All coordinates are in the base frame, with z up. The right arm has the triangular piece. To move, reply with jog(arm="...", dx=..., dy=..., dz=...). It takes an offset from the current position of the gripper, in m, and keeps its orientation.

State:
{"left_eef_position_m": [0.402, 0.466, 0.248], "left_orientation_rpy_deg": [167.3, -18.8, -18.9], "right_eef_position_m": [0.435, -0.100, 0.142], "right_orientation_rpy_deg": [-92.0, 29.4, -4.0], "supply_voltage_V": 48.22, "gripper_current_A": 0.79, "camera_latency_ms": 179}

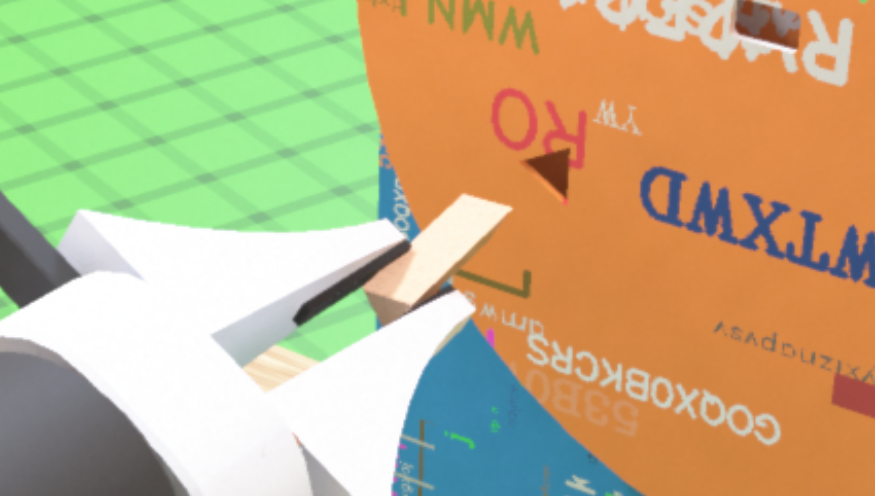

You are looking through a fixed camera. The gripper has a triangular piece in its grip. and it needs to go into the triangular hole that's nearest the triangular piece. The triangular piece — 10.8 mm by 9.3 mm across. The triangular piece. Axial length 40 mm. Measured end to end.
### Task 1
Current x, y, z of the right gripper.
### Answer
[0.435, -0.100, 0.142]
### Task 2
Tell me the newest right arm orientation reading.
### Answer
[-92.0, 29.4, -4.0]
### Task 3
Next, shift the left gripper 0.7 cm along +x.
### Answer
jog(arm="left", dx=0.007, dy=0.000, dz=0.000)
